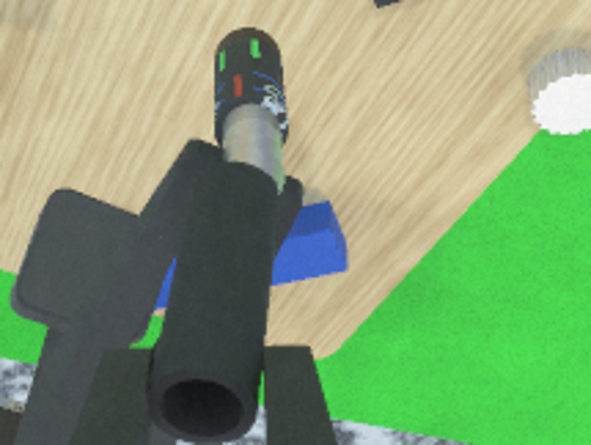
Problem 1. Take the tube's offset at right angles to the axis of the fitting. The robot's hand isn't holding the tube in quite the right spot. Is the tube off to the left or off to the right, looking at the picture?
It's off to the left.
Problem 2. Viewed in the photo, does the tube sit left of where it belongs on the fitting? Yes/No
Yes
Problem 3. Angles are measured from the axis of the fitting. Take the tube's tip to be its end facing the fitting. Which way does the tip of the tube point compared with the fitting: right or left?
Right
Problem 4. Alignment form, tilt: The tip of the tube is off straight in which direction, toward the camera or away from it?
The tip is off straight by 8° toward the camera.
